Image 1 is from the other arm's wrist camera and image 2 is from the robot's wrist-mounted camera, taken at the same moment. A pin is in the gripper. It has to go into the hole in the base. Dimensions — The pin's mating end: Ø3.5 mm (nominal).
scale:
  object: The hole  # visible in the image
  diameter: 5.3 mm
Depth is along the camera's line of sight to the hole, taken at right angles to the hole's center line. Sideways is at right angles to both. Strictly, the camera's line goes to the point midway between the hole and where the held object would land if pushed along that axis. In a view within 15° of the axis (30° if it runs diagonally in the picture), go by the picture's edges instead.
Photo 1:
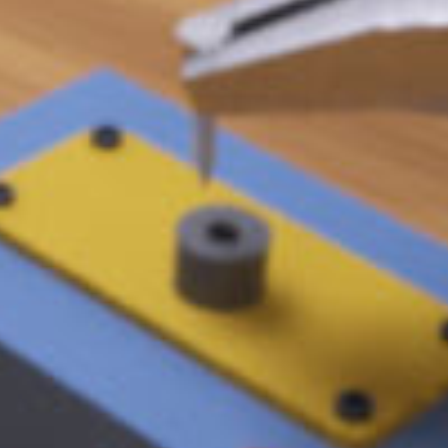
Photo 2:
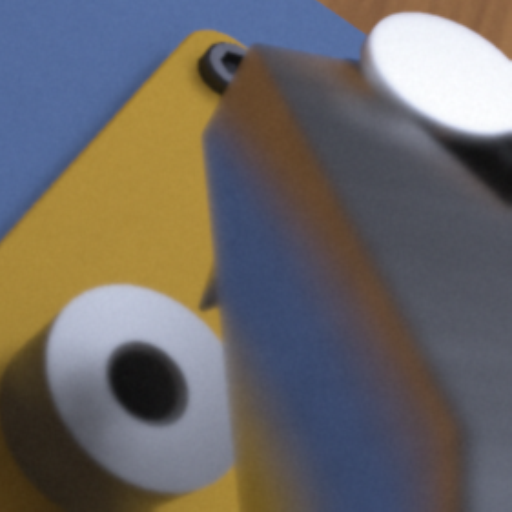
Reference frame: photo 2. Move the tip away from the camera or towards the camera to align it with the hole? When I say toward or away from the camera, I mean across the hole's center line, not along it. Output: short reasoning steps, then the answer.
Photo 2: tip at (202, 307), hole at (147, 382)
Photo 1: tip at (204, 189), hole at (223, 231)
Let g be the gap along the axis, d the offset away from photo 2's camera, and s the offset downward in photo 2
s ≈ -2.0 mm
In photo 2 it looks 6.3 mm out along the axis: 0.56 g + 0.83 d + 0.02 s = 6.3
In photo 1 it looks 6.1 mm out along the axis: 0.83 g + 0.44 d + 0.33 s = 6.1
Solving: g = 6.4 mm, d = 3.3 mm
Answer: towards
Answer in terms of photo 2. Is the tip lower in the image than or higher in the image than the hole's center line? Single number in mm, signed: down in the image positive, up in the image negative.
-2.0
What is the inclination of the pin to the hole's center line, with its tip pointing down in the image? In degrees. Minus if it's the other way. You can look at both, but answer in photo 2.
5
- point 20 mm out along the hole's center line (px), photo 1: (235, 116)
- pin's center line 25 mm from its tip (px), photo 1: (204, 41)
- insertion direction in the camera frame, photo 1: [-0.03, 0.68, 0.74]
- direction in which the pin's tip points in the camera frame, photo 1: [0.06, 0.65, 0.76]
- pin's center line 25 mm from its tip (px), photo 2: (426, 91)
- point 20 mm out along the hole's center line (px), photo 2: (312, 275)
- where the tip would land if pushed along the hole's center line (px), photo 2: (158, 339)
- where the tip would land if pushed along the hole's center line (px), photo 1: (201, 224)
